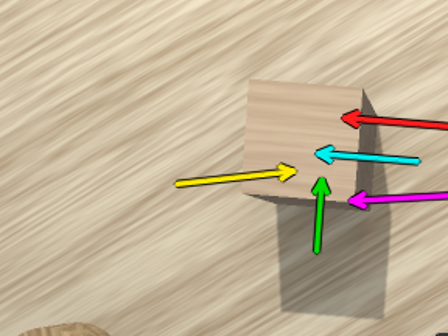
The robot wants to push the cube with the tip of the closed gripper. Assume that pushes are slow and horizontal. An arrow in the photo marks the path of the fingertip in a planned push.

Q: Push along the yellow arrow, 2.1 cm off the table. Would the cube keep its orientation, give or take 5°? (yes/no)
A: no
